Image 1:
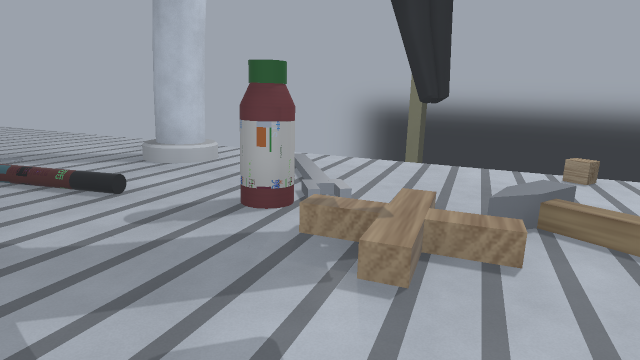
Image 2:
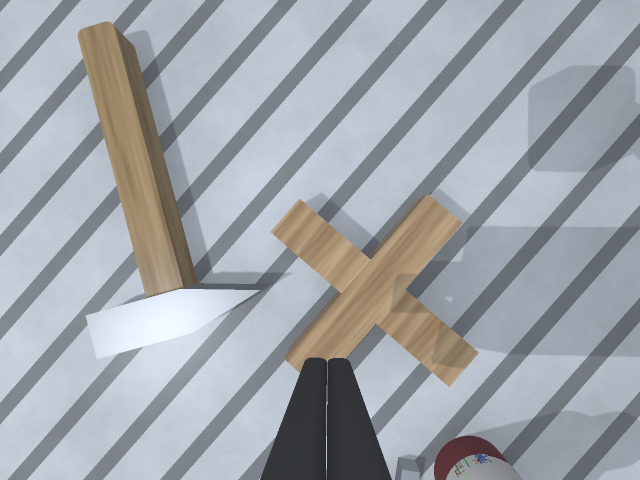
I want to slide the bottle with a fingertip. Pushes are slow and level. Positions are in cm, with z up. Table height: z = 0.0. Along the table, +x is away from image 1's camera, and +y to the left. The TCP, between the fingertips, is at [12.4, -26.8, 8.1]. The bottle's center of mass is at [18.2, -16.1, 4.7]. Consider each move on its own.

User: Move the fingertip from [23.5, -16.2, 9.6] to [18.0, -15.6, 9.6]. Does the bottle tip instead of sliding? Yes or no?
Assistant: Yes

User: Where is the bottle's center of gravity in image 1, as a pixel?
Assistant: [267, 141]

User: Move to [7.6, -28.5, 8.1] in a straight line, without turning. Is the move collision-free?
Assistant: Yes.

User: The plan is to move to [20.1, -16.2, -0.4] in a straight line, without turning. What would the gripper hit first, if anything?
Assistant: The bottle

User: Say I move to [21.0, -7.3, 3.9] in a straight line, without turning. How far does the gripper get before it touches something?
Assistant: About 8.4 cm
